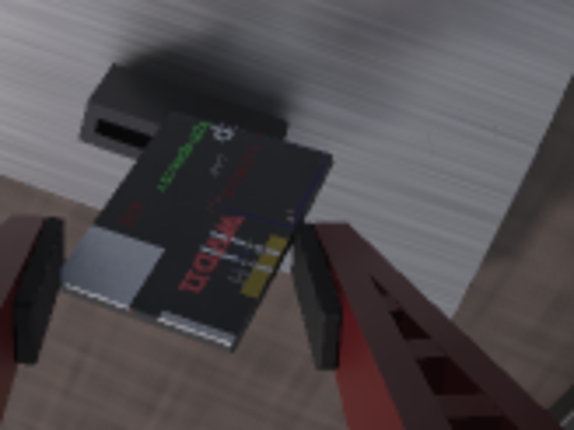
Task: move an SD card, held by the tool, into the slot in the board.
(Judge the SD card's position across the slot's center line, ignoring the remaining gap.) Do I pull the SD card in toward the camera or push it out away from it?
Push it out away from the camera, 8.8 mm.
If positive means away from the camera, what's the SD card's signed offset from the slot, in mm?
-8.8 mm
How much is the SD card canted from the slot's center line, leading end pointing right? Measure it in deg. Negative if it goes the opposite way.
9
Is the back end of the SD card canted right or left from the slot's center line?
Left
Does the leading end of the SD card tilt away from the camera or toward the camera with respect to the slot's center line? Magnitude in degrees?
22 degrees toward
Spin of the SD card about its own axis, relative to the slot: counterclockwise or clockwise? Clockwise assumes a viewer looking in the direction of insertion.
Counterclockwise
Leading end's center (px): (250, 136)
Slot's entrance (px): (176, 152)
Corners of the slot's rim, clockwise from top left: (97, 117), (260, 172), (255, 187), (94, 133)
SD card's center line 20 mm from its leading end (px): (185, 243)
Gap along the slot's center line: 3.6 mm
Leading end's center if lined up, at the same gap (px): (171, 164)
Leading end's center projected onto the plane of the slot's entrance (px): (254, 124)
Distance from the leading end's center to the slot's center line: 12.5 mm
